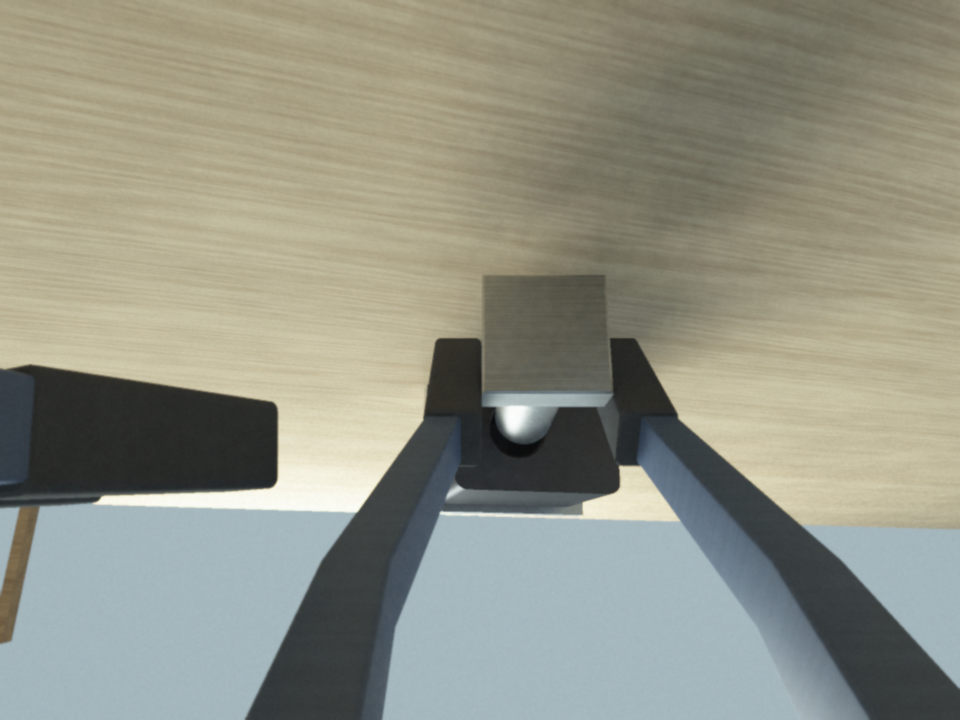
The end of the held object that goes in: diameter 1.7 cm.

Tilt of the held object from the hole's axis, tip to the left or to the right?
right
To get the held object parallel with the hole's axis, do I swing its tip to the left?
yes
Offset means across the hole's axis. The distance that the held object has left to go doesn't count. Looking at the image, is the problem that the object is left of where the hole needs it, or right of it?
It's left of it.
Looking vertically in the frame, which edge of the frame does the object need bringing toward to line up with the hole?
The bottom edge
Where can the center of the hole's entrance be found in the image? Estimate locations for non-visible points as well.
[517, 428]
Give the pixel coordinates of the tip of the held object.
[523, 416]
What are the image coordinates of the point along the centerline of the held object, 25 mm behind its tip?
[529, 393]
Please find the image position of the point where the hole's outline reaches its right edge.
[544, 429]
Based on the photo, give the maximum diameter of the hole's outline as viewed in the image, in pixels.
56
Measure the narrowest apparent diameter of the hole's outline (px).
52
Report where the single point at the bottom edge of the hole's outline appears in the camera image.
[518, 455]
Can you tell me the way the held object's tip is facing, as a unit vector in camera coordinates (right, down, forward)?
[0.00, 0.32, 0.95]
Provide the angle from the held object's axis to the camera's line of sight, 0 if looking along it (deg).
14
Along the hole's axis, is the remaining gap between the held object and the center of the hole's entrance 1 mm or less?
no
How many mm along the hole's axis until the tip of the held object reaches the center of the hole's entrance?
9.5 mm
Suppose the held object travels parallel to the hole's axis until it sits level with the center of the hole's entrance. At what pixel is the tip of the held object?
[514, 423]
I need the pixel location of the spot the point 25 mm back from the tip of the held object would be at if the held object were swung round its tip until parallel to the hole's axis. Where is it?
[552, 394]
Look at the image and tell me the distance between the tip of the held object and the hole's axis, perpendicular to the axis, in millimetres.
1.9
